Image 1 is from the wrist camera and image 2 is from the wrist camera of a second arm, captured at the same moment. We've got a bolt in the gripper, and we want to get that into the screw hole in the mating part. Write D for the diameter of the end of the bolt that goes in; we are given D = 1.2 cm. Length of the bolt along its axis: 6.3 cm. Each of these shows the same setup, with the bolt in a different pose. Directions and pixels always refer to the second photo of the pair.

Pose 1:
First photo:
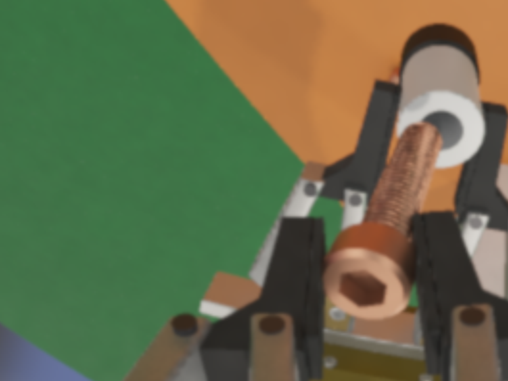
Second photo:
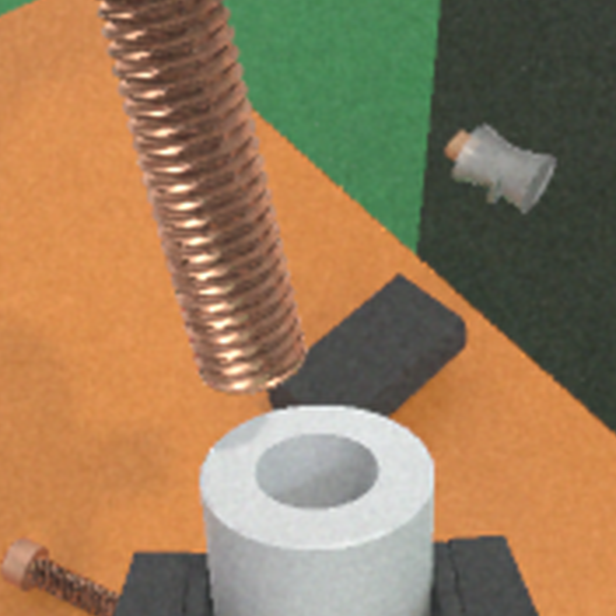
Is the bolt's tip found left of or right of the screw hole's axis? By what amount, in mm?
6.1 mm left
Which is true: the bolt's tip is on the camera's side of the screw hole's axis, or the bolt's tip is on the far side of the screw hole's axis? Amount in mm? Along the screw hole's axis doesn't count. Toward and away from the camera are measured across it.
2.6 mm to the far side
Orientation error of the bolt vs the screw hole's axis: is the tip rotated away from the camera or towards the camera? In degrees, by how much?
2 degrees away
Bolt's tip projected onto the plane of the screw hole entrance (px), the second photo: (260, 458)
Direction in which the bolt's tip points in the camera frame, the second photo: [0.18, 0.88, 0.44]

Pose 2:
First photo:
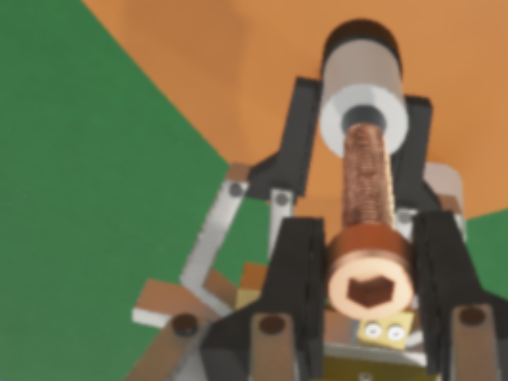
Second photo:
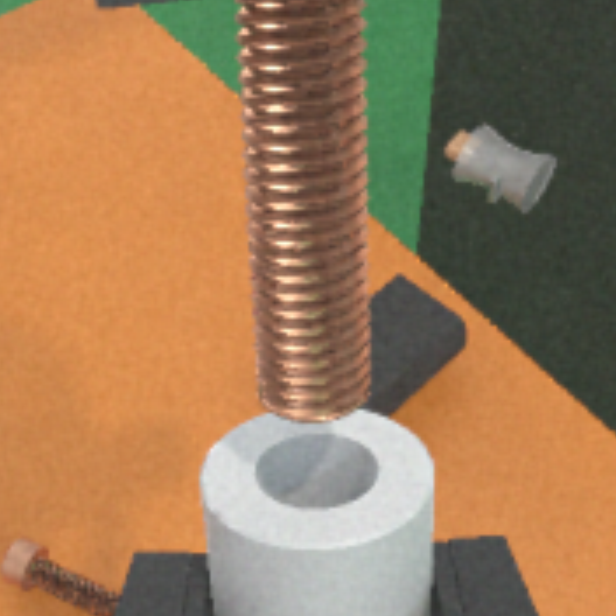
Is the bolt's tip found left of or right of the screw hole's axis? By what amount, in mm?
0.0 mm
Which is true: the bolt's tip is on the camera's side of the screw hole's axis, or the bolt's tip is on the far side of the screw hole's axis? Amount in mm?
0.0 mm
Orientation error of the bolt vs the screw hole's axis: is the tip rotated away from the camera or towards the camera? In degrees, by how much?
0 degrees
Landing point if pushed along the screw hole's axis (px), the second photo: (316, 469)
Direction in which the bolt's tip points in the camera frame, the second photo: [0.02, 0.92, 0.40]

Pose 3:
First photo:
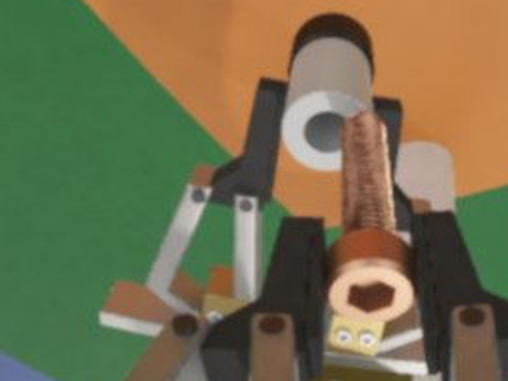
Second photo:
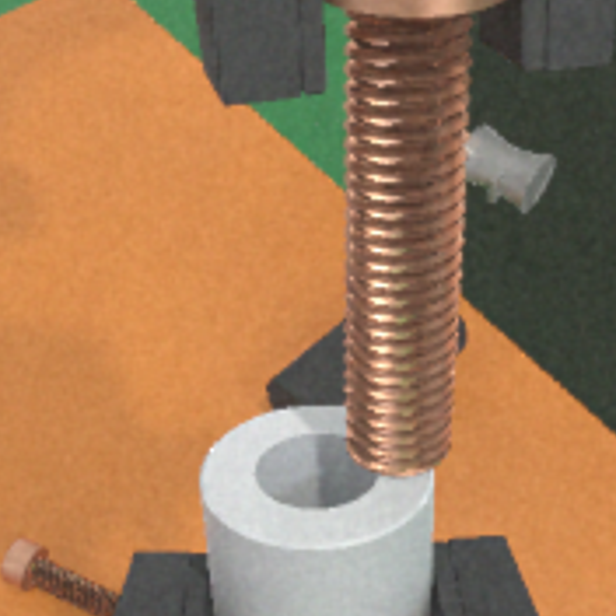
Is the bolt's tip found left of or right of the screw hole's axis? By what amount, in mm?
9.0 mm right
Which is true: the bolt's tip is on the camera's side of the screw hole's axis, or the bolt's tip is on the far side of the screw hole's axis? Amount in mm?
3.6 mm to the far side
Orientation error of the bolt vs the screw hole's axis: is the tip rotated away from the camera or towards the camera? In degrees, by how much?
2 degrees away
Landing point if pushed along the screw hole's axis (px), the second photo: (398, 448)
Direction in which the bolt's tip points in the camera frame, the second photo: [0.01, 0.90, 0.44]

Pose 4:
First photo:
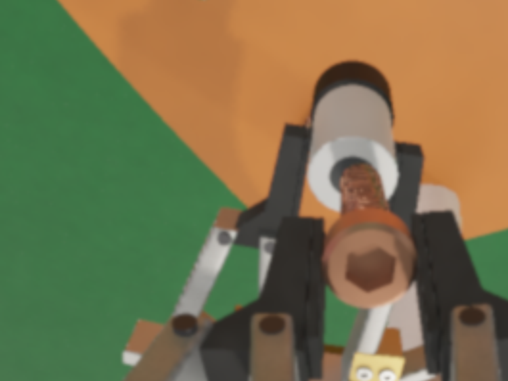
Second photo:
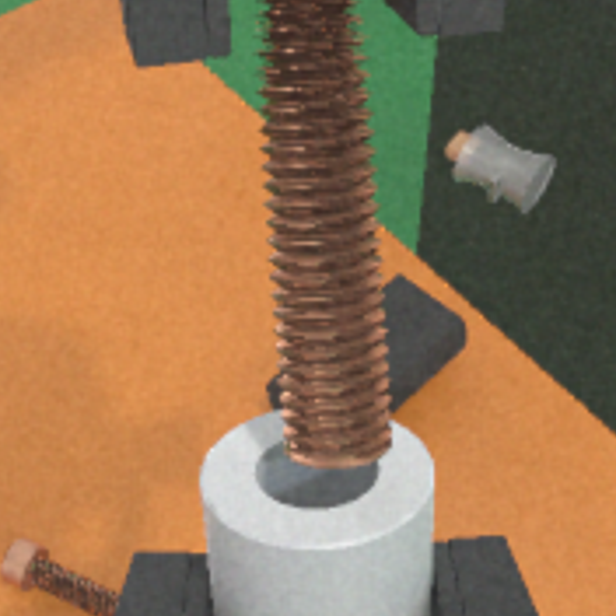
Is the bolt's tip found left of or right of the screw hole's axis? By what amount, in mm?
2.4 mm right
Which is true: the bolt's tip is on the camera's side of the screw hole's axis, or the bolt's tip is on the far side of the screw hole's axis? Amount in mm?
0.2 mm to the far side
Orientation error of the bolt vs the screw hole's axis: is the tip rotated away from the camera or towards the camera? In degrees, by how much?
15 degrees towards
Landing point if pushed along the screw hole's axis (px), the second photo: (339, 468)
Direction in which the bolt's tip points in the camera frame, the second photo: [0.07, 0.99, 0.15]
